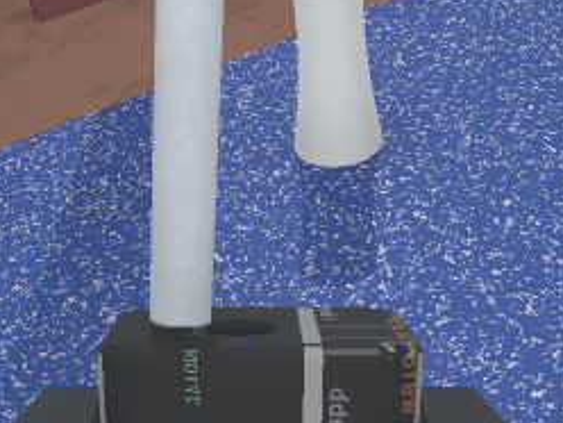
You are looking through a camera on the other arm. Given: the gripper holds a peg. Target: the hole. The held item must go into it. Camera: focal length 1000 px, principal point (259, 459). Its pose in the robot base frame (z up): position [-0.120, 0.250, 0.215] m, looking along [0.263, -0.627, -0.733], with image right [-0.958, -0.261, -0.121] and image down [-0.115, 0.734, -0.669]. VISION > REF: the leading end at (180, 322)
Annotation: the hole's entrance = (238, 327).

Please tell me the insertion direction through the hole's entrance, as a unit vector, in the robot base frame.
[-0.02, 0.49, -0.87]
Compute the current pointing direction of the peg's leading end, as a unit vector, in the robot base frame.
[0.03, 0.51, -0.86]
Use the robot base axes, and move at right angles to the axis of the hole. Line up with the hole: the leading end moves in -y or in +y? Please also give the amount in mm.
-y, 2 mm
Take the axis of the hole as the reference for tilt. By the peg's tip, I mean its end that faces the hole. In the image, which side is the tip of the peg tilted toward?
Left
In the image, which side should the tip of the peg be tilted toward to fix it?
Right
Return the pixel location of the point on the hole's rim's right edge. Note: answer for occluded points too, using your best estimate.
(272, 327)
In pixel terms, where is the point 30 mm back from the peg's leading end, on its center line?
(188, 59)
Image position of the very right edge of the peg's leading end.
(210, 323)
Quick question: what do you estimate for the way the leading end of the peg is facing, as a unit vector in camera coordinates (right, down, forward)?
[-0.06, 0.94, 0.32]
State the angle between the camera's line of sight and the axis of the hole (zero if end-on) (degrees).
78°
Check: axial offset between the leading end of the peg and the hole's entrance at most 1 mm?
yes
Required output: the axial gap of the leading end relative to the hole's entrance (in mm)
1 mm
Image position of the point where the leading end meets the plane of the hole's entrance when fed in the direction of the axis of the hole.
(180, 328)
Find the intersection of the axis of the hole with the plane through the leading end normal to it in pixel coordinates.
(238, 321)
